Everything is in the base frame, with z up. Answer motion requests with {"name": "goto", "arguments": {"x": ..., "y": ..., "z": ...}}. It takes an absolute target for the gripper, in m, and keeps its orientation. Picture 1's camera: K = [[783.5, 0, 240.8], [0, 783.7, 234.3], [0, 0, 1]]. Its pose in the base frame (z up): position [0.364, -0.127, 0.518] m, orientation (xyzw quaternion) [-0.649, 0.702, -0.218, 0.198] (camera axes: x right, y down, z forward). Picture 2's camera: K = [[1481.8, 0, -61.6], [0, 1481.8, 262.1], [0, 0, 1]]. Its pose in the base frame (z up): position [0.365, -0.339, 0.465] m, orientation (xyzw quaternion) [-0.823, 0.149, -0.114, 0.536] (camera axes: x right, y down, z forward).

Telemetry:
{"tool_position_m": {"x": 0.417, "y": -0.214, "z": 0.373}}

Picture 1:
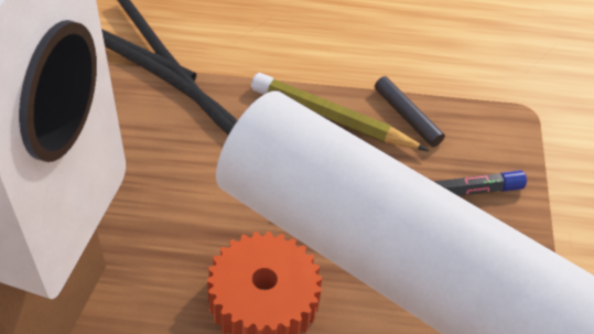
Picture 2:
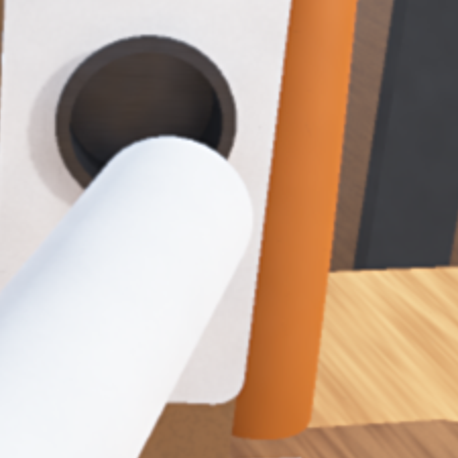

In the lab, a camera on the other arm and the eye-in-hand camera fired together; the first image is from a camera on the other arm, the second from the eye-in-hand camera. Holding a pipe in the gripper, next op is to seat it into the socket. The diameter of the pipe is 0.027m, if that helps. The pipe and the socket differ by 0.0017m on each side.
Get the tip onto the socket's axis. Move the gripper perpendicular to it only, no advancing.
{"name": "goto", "arguments": {"x": 0.417, "y": -0.214, "z": 0.372}}
